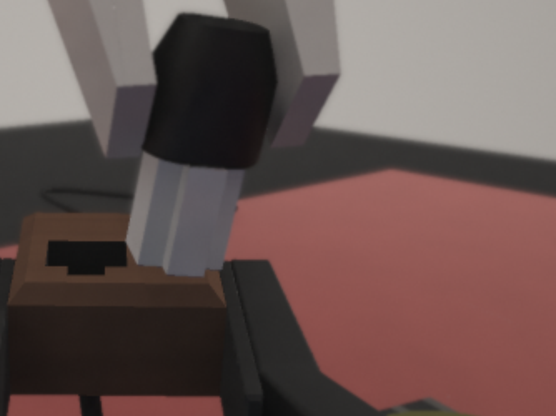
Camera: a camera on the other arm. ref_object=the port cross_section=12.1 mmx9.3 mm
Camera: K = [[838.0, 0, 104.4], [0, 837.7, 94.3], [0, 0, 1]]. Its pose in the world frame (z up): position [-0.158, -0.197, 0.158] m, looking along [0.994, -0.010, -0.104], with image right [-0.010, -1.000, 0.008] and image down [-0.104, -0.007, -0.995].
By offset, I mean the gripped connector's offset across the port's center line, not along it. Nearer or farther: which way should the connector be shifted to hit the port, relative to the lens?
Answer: Farther
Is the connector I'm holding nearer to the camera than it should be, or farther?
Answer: It's nearer than it should be.
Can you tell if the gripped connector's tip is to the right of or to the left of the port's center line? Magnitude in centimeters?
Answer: 1.2 cm right
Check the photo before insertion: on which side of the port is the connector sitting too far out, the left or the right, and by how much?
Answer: The right, 12 mm
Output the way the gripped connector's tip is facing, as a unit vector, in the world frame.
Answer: [0.16, 0.17, -0.97]
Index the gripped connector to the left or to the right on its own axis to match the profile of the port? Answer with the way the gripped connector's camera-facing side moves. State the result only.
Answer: left
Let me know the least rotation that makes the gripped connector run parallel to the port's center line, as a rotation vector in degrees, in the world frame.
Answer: [-9, -7, -3]
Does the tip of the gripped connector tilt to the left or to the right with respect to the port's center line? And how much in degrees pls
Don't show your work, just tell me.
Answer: 9 degrees left
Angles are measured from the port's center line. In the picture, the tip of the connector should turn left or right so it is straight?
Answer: right
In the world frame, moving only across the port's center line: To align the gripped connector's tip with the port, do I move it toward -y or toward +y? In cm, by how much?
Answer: 1.2 cm +y
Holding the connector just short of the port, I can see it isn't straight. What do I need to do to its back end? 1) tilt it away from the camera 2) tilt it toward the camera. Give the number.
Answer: 2
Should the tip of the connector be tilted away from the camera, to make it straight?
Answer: Yes
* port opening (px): (86, 253)
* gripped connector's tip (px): (172, 257)
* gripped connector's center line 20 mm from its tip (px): (203, 115)
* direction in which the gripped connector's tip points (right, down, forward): [-0.17, 0.95, 0.25]
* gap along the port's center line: 0.8 cm
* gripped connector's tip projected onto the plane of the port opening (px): (170, 306)
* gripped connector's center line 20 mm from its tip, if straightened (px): (179, 119)
